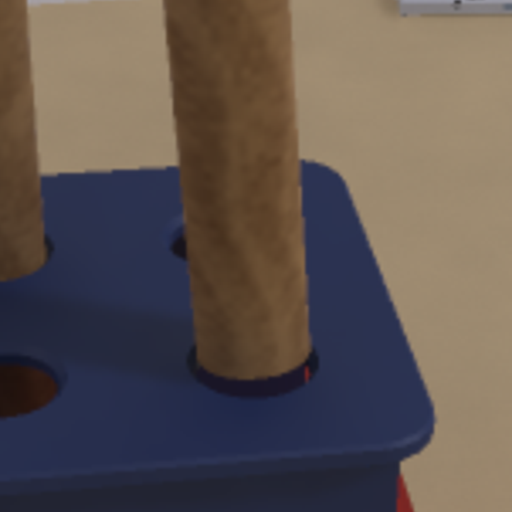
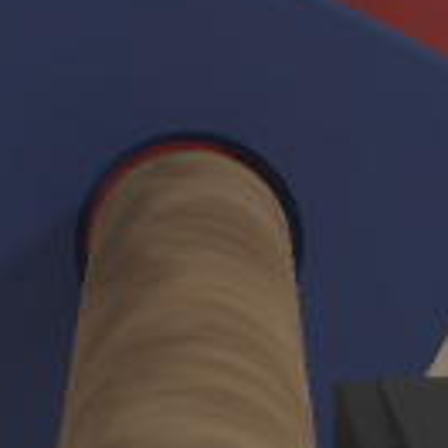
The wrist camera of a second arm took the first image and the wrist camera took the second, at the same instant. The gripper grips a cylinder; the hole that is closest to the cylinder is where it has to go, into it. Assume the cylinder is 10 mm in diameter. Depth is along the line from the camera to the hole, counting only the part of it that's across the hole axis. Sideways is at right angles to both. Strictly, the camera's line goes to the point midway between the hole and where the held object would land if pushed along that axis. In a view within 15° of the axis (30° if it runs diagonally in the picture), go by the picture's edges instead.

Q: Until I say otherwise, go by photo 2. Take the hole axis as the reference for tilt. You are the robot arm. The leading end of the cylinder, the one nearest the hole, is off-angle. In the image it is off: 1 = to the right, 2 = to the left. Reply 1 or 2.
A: 1
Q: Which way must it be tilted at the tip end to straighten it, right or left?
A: left
